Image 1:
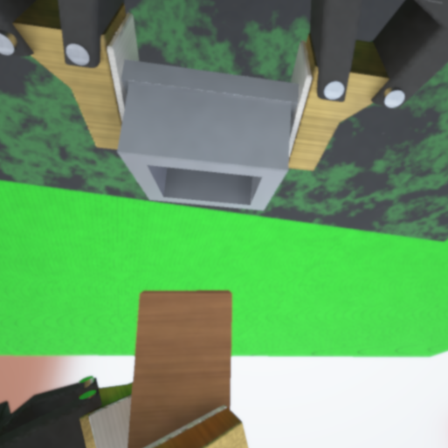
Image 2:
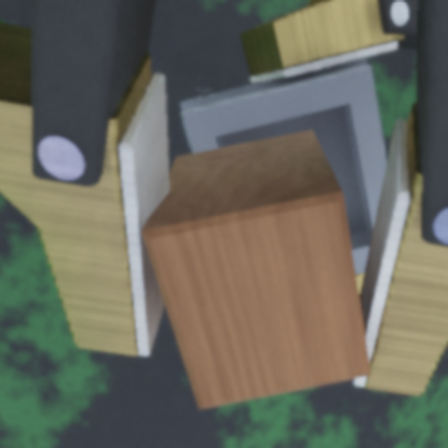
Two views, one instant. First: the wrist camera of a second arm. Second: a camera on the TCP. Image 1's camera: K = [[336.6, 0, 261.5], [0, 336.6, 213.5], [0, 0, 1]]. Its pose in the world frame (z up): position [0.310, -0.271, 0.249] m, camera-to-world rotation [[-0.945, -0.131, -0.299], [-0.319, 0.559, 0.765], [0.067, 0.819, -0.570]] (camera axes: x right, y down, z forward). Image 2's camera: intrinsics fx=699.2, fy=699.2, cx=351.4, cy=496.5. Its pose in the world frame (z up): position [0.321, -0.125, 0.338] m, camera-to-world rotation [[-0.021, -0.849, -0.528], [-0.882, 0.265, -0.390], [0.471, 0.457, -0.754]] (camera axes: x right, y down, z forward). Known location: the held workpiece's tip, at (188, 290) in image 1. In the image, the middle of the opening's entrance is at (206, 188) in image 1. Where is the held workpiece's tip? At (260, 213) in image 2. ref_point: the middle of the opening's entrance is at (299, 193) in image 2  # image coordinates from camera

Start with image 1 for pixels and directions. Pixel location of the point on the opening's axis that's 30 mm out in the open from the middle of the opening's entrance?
(196, 291)

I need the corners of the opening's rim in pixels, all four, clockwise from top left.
(146, 164), (262, 177), (250, 205), (163, 197)

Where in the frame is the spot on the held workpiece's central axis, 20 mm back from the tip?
(185, 362)

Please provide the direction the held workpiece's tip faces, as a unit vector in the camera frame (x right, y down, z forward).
[0.00, -0.97, 0.23]

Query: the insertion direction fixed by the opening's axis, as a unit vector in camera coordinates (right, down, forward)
[0.06, -0.97, 0.24]

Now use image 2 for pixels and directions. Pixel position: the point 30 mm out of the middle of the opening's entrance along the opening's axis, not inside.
(305, 218)

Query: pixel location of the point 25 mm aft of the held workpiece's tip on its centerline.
(262, 252)

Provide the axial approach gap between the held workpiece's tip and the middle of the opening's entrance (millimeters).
29.9

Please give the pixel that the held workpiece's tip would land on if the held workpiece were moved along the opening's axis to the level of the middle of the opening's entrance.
(261, 189)

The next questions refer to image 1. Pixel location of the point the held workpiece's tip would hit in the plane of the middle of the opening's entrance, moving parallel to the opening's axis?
(198, 194)

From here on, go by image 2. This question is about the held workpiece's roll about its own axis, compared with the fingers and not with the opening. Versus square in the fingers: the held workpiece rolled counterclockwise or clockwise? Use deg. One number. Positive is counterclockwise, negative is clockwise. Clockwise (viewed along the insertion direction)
+19

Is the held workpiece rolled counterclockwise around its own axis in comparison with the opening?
No

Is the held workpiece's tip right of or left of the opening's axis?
Left

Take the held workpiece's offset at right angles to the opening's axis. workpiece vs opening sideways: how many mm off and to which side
8.2 mm, left

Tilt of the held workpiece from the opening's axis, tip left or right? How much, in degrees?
1° left

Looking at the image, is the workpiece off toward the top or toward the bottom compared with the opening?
It's off toward the top of the image.

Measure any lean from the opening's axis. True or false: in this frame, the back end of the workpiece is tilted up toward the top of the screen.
False

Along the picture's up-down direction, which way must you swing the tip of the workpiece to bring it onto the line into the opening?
Downward

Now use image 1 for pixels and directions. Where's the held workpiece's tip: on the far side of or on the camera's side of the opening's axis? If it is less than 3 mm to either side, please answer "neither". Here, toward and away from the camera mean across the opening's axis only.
Far side

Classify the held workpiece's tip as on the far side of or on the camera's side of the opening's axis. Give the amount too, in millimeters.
8.0 mm to the far side
